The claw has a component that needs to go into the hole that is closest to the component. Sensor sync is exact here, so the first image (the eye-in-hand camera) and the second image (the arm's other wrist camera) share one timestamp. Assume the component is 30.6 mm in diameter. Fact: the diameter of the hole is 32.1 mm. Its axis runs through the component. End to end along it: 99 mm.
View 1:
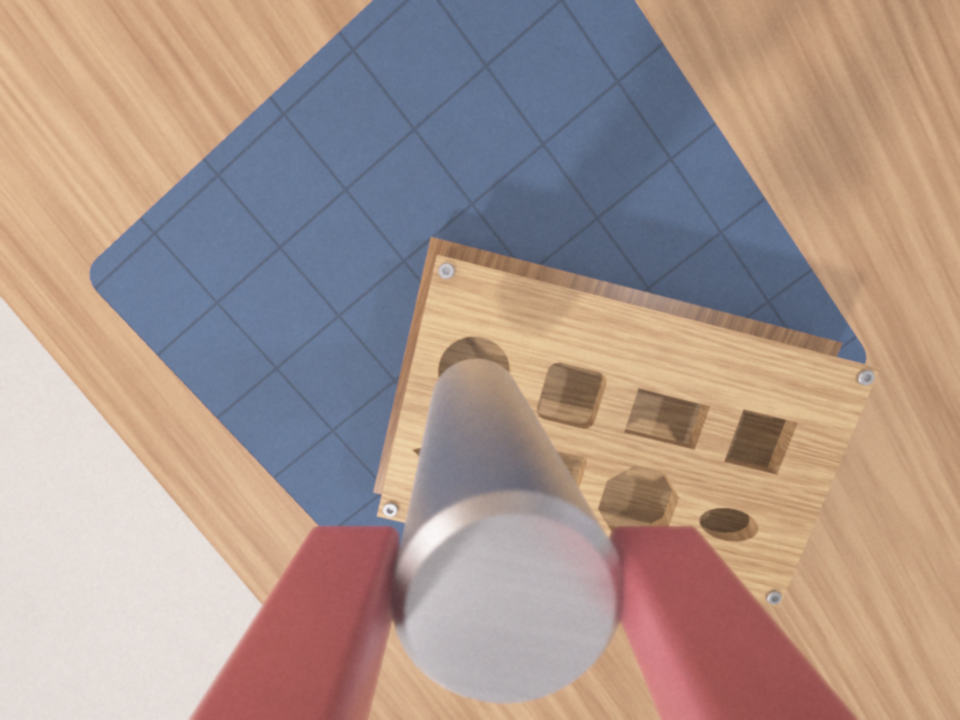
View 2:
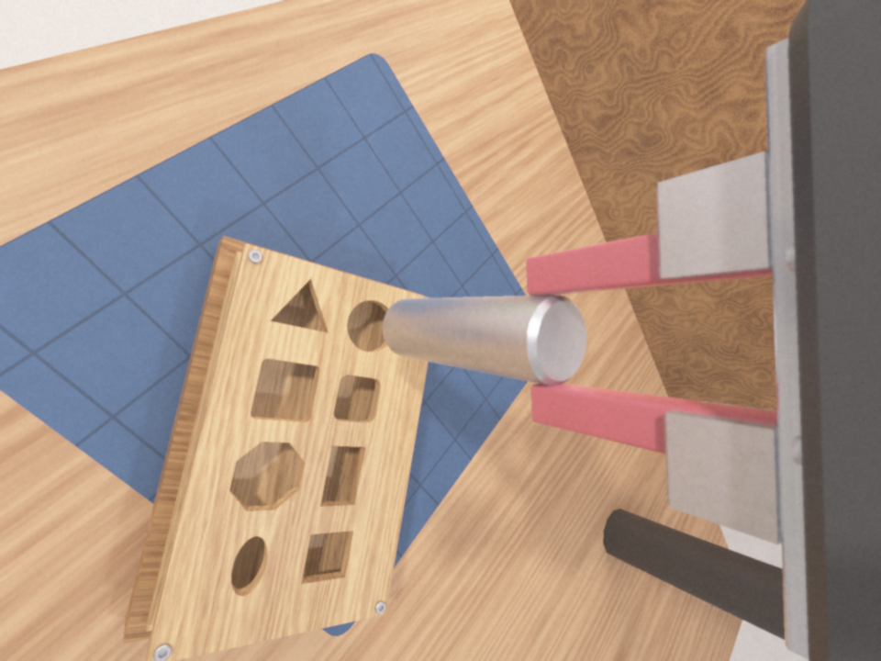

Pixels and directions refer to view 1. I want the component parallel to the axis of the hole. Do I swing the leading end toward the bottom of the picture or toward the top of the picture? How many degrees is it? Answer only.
up, 1 deg
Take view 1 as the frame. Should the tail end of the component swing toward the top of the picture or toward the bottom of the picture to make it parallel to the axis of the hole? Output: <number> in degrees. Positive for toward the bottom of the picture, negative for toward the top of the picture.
1
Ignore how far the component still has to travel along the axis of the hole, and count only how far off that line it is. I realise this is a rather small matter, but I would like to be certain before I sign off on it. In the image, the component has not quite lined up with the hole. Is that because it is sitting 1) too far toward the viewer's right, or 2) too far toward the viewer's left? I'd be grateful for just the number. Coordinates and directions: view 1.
1
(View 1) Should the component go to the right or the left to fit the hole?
It should go to the left.
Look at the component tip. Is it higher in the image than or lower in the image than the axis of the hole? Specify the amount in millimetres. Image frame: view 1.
0 mm
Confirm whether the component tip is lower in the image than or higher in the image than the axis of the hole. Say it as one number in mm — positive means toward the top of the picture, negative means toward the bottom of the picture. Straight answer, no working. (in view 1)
0
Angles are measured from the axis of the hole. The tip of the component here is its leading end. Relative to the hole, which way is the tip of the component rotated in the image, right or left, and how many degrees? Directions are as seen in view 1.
Left, 3 degrees
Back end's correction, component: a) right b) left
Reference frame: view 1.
b
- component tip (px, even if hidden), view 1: (475, 401)
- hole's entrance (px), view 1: (474, 372)
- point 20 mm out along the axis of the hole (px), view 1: (473, 383)
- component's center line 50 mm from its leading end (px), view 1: (485, 458)
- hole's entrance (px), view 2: (371, 326)
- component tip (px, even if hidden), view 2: (406, 327)
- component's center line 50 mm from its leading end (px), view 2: (468, 332)
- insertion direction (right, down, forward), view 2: [-0.57, 0.02, 0.82]
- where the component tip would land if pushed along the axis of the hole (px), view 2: (371, 327)
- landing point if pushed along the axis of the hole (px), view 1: (476, 373)
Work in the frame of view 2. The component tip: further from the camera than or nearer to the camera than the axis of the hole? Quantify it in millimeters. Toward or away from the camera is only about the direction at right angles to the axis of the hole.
0 mm
